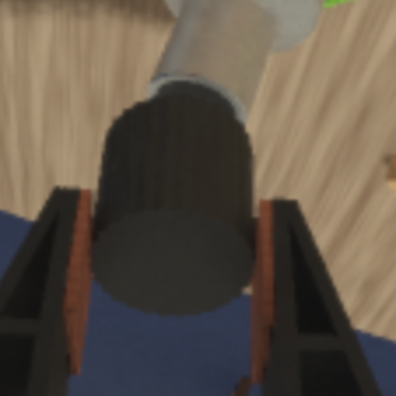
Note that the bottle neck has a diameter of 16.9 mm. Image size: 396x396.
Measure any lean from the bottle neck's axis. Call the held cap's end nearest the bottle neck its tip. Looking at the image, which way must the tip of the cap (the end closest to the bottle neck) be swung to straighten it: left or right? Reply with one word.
right

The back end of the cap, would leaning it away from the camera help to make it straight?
Yes

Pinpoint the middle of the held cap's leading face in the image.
(178, 151)

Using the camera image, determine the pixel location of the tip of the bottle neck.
(195, 108)

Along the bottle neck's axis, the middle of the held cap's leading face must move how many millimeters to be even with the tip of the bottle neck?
9.1 mm

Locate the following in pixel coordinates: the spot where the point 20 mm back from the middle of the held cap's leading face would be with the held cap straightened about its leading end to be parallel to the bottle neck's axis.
(135, 263)

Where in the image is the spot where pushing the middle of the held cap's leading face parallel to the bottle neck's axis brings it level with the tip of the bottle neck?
(195, 105)

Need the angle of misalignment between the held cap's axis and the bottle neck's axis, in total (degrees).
21°
